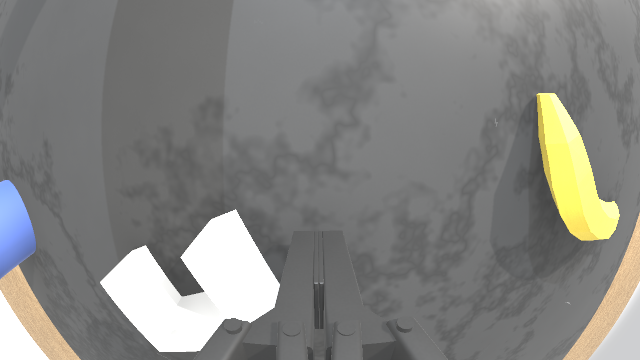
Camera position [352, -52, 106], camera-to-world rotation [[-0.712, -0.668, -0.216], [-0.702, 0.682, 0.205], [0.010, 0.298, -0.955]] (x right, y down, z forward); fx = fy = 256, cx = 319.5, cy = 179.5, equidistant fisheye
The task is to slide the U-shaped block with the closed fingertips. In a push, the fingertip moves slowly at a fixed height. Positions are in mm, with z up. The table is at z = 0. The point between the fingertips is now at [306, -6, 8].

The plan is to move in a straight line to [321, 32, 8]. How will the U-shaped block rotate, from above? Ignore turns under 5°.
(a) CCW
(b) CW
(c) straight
c
